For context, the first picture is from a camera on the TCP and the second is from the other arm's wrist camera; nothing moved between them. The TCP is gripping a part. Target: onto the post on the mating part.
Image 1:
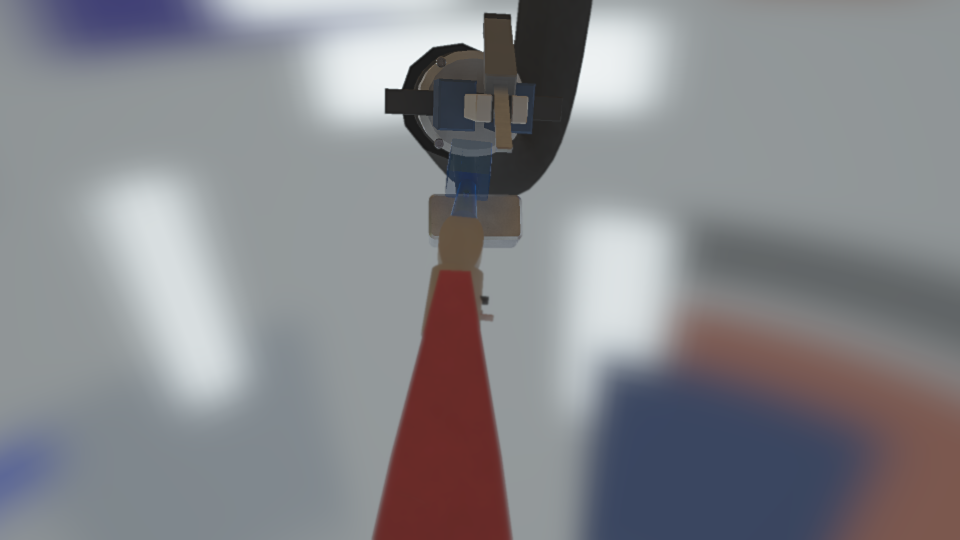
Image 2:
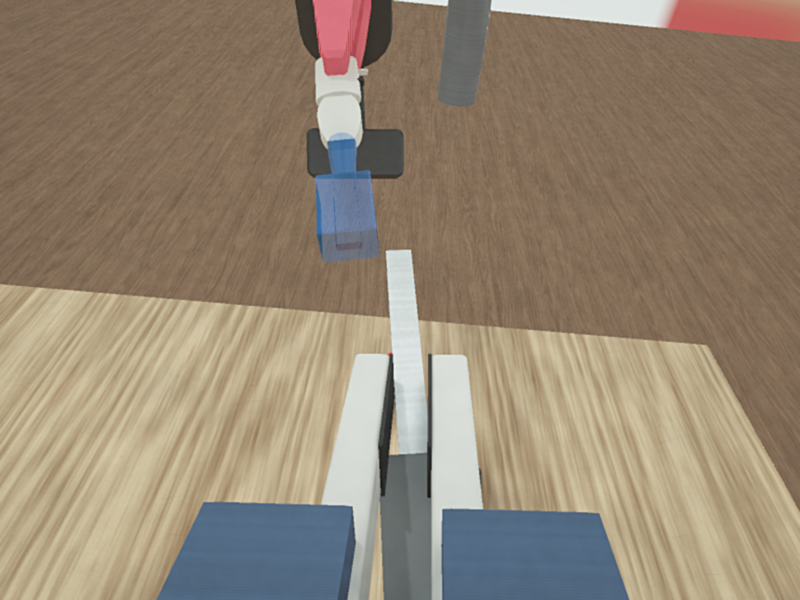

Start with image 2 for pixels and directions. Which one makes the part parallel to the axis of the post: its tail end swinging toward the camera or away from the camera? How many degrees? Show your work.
Leading end at (349,246)
50 mm back along its center line: (339,115)
If it were straight, that would be at (348,110)
The difference has a component of 4.6 px away from the camera
At about 3.23 px/mm, that's 4.6 / 3.23 = 1.4 mm
Its tail end leans asin(1.4 / 50) = 2° that way, so its leading end points toward the camera
=> Toward, 2°

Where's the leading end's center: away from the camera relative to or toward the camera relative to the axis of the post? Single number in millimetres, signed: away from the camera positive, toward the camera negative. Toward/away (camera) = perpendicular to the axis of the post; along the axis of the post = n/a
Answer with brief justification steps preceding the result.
Image 2: leading end at (349,246), post at (398,251)
Image 1: leading end at (471,152), post at (504,150)
Let g be the gap along the axis, d the offset away from image 2's camera, and s the offset to the right in image 2
s ≈ -10.6 mm
In image 2 it looks 2.0 mm out along the axis: 0.75 g - 0.66 d - 0.04 s = 2.0
In image 1 it looks 0.1 mm out along the axis: 0.52 g - 0.85 d + 0.11 s = 0.1
Solving: g = 1.7 mm, d = -0.4 mm
=> -0.4

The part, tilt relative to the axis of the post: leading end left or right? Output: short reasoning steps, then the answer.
Leading end at (349,246)
50 mm back along its center line: (339,115)
If it were straight, that would be at (348,110)
The difference has a component of 8.8 px left
At about 3.67 px/mm, that's 8.8 / 3.67 = 2.4 mm
Its tail end leans asin(2.4 / 50) = 3° that way, so its leading end points right
=> Right

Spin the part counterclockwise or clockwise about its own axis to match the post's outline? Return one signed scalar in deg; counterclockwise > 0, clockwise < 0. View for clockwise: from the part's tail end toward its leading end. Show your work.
Across its leading end, its midline runs from (319,249) to (378,243)
Matched to the post, that would run from (319,248) to (378,244)
So it's rolled about 2° clockwise
=> 2

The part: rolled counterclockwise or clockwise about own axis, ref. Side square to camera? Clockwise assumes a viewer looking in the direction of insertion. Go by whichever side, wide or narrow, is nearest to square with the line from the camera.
Clockwise
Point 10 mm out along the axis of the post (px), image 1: (505,167)
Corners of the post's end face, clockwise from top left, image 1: (497,148), (510,149), (510,151), (497,151)
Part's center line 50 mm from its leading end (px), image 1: (459,252)
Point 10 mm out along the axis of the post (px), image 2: (395,218)
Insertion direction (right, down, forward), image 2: [0.06, 0.80, -0.60]
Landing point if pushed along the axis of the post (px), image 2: (349,252)
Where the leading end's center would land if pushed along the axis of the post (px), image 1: (471,150)

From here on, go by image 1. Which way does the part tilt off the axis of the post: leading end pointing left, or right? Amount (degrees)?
Right, 3°

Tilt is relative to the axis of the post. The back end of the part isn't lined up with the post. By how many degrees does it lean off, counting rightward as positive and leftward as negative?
-3°

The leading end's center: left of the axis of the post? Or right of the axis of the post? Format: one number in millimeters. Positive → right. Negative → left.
-10.6
